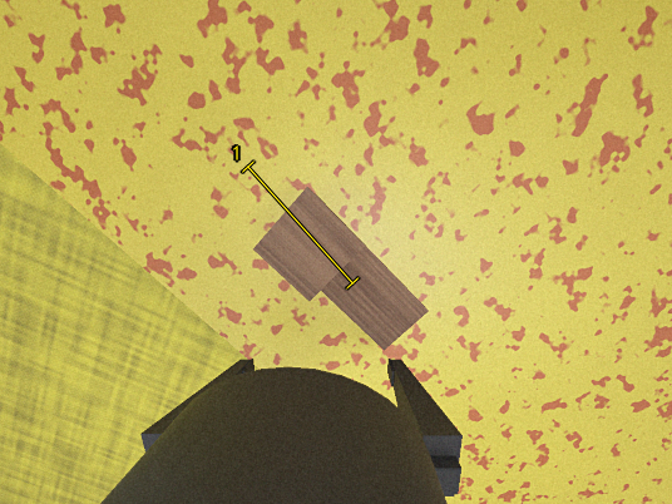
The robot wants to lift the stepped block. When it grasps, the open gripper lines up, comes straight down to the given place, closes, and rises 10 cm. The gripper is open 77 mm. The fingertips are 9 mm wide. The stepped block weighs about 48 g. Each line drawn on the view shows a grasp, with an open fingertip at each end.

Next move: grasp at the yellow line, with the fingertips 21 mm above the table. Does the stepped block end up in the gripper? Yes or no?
Yes
